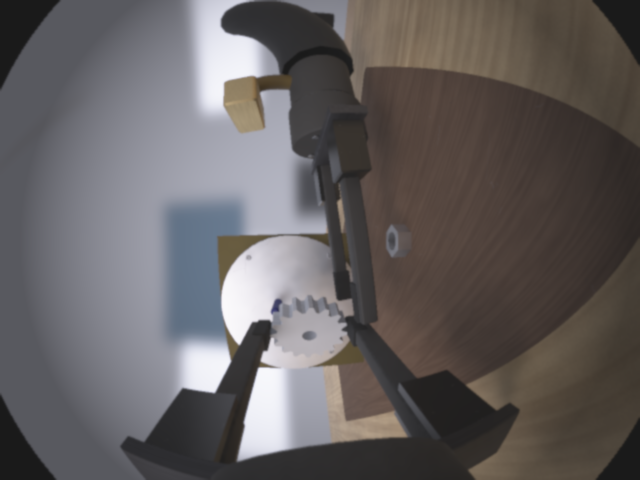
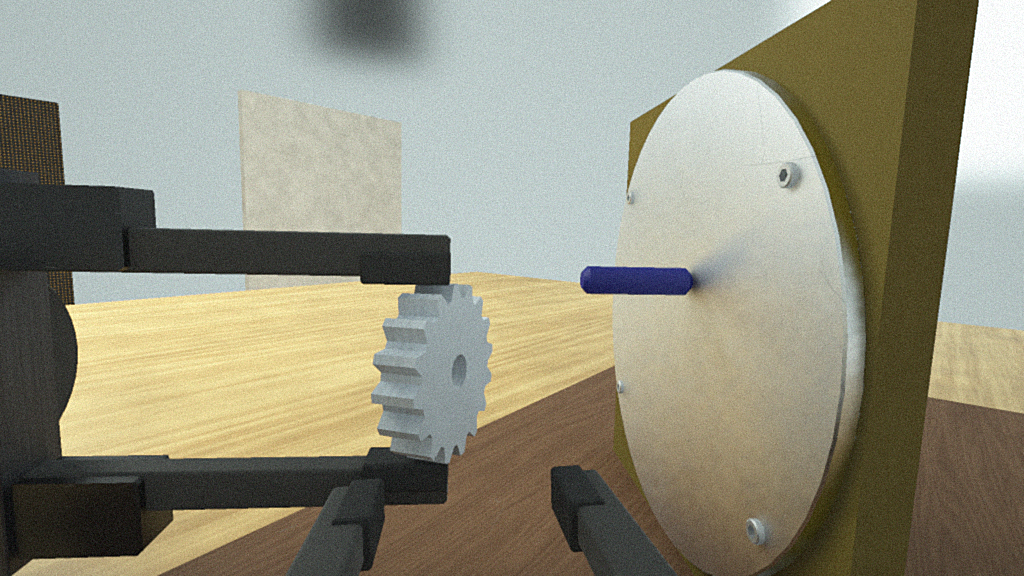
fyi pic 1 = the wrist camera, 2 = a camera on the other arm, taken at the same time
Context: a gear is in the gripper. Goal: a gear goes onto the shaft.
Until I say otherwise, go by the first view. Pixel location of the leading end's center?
[307, 322]

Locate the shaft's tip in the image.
[275, 312]

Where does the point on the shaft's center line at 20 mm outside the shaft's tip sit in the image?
[272, 320]

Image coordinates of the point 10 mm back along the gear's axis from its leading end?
[309, 332]

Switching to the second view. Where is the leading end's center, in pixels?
[459, 371]

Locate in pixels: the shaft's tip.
[581, 280]

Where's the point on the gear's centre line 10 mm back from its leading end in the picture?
[430, 368]

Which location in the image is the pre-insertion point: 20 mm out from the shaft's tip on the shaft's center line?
[518, 278]

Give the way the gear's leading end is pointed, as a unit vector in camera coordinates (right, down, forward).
[0.94, 0.04, -0.34]

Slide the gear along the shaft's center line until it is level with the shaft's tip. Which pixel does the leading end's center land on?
[580, 371]

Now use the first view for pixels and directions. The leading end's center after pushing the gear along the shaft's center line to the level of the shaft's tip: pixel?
[306, 307]

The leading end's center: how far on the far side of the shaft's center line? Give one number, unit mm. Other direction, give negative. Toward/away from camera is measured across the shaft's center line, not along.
-8.3

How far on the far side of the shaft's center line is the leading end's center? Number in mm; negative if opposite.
-8.3

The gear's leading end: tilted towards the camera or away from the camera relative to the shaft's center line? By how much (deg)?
towards, 25°
